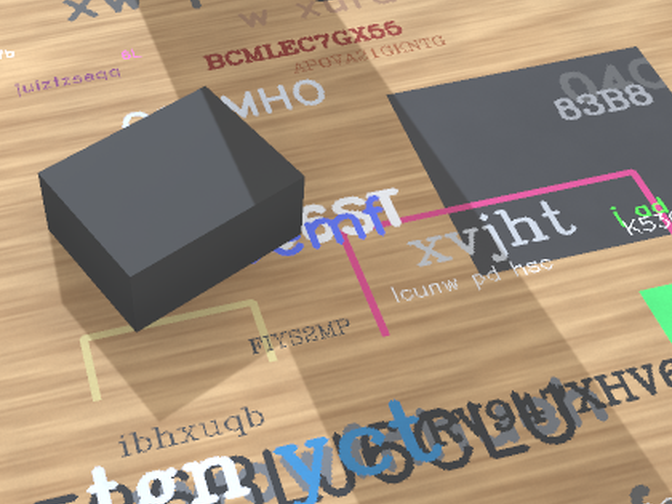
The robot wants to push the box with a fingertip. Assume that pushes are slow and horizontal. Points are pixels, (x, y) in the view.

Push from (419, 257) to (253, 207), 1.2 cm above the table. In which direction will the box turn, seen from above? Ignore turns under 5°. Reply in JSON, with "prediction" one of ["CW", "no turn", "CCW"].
{"prediction": "CCW"}
